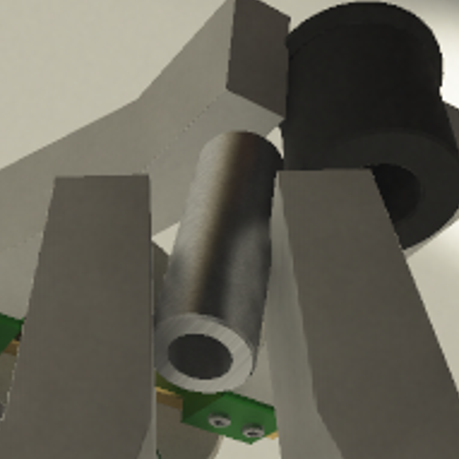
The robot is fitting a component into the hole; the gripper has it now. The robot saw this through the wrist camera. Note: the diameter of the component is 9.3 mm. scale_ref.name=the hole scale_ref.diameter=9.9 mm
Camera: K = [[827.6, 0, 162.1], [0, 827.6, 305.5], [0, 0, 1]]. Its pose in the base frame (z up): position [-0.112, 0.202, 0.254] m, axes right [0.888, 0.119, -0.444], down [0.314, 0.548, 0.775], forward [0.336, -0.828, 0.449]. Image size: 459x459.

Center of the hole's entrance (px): [376, 199]
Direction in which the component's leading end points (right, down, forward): [0.19, -0.68, 0.71]
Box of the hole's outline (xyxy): [332, 166, 421, 230]
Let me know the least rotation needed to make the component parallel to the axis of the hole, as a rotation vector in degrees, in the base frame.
[1, 4, -11]
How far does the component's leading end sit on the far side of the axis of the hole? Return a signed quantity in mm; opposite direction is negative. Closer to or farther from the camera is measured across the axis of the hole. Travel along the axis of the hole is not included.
-10
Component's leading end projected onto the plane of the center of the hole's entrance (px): [240, 154]
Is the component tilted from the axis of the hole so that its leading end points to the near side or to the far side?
Far side
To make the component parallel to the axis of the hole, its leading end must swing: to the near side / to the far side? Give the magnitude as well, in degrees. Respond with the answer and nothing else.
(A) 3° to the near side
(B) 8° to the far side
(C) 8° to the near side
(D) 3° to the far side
C
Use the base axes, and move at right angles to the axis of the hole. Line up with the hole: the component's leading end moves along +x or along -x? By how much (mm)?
+x, 17 mm
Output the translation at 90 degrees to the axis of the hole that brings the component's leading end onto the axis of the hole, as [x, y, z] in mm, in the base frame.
[17.0, 0.5, -1.7]
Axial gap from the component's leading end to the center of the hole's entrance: 2 mm
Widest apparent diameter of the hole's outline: 91 px
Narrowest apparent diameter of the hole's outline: 63 px
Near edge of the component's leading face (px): [234, 130]
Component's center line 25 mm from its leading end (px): [204, 334]
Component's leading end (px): [241, 169]
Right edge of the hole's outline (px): [421, 192]
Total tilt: 11°
